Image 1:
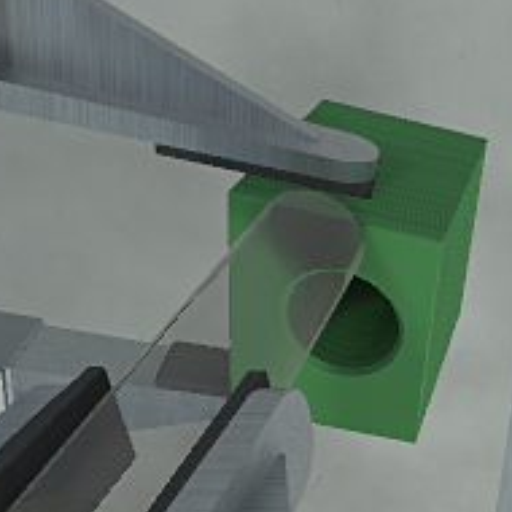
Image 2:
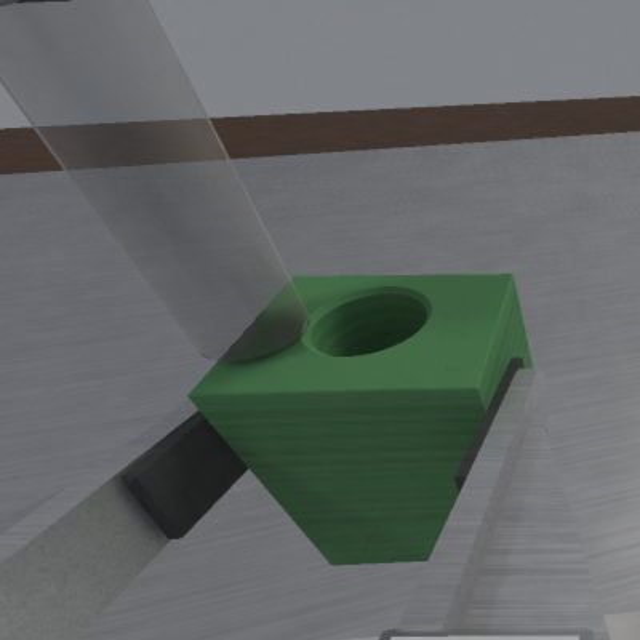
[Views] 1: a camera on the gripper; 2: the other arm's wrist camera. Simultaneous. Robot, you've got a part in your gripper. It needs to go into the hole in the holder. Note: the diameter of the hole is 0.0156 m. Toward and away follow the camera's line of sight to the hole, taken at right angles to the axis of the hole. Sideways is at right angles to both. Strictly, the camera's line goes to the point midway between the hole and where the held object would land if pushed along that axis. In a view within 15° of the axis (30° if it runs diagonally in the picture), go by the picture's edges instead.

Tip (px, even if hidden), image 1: [315, 234]
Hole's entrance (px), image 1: [341, 324]
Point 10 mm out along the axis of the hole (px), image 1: [320, 362]
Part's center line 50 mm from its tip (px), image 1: [133, 494]
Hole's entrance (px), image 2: [368, 318]
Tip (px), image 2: [257, 335]
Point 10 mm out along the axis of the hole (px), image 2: [340, 256]
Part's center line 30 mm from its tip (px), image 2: [109, 92]
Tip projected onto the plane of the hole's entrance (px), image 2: [258, 337]
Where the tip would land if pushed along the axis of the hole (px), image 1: [316, 232]

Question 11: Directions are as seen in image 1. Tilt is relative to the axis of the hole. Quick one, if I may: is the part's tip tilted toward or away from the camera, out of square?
Toward

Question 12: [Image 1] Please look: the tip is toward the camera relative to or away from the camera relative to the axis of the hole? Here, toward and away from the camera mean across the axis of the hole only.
Toward

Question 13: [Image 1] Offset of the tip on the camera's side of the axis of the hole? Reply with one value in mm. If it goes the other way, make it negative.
10

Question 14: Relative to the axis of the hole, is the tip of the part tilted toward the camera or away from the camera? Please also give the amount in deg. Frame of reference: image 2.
Away, 1 deg
